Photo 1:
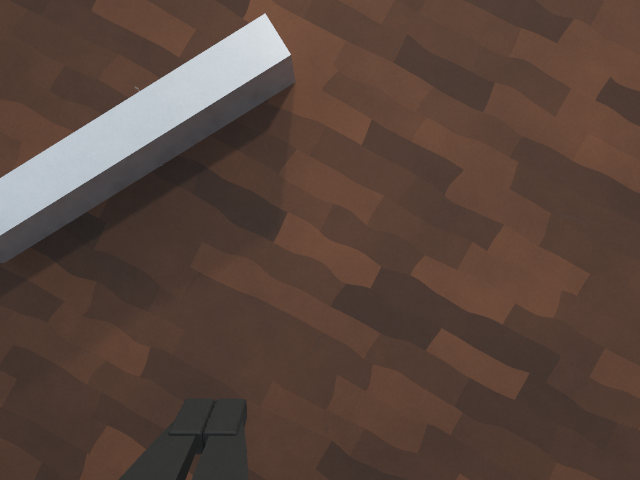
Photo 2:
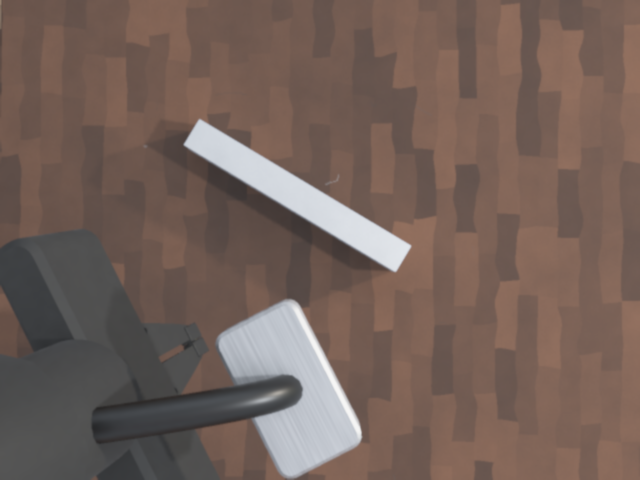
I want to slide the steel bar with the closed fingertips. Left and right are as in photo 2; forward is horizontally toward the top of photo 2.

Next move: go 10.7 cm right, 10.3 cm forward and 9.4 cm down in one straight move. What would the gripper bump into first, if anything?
The steel bar
